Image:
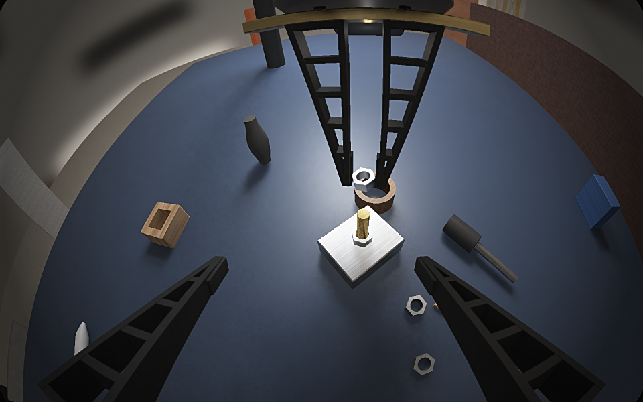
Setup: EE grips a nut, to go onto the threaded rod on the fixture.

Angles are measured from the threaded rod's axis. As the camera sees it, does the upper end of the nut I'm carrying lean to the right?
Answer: No

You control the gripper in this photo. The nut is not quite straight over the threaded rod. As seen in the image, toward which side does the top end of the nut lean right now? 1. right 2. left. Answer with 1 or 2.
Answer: 2

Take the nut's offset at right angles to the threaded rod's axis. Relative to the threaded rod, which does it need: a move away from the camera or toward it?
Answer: toward

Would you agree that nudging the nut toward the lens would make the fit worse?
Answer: No

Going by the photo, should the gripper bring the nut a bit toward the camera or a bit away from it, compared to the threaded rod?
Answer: A bit toward the camera, 20.6 mm.
